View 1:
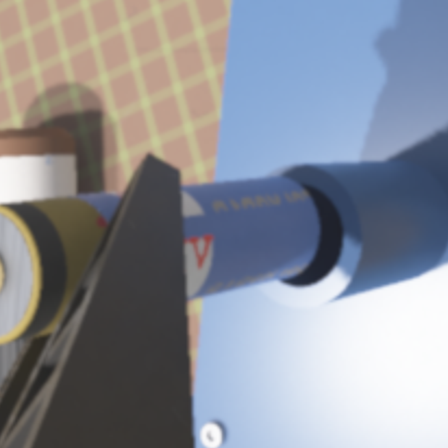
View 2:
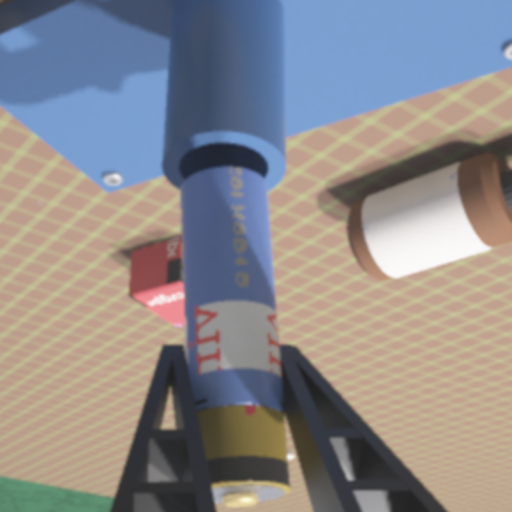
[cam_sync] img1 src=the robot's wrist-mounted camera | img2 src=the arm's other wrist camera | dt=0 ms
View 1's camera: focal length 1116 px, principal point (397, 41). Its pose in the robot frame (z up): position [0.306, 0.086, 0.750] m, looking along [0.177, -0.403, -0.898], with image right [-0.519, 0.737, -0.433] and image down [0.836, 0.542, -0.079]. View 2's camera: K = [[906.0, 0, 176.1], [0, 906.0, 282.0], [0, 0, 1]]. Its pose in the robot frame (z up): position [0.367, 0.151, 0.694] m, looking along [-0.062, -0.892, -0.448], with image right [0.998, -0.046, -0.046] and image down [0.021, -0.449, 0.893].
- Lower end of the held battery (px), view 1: (279, 226)
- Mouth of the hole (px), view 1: (298, 235)
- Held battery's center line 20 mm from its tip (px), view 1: (184, 242)
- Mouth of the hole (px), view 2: (223, 168)
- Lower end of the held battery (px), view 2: (223, 187)
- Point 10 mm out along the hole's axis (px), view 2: (222, 221)
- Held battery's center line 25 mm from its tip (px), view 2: (231, 330)
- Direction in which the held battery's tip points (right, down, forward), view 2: [-0.03, -0.91, 0.41]
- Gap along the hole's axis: 2.2 mm
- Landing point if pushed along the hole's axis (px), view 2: (223, 176)
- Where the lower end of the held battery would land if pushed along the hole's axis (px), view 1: (287, 225)

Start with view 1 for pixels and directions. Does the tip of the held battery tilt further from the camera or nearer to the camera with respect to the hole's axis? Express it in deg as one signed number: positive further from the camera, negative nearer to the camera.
-5

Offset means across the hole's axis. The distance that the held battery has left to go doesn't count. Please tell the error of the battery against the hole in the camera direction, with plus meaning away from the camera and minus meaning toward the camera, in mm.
+1.7 mm

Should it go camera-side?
Yes.

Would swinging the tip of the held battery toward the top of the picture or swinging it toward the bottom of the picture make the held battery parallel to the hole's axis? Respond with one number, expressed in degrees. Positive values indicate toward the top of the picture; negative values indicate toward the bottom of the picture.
-1

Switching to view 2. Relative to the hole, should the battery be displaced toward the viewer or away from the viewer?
Toward the viewer

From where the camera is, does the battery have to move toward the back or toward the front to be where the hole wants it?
front

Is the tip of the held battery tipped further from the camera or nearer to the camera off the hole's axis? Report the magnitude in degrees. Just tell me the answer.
3° nearer

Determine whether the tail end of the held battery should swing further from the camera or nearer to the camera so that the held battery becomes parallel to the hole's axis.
Nearer
